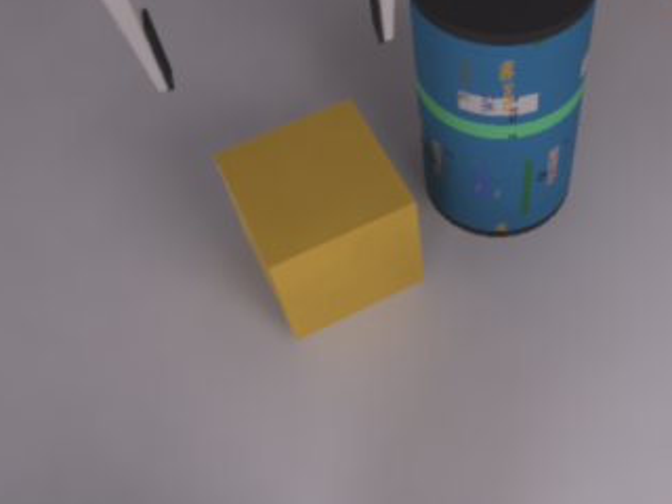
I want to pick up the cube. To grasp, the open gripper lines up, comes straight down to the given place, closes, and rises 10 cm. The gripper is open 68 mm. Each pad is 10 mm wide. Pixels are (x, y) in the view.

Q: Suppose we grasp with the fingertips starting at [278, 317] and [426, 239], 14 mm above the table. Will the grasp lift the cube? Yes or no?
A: Yes
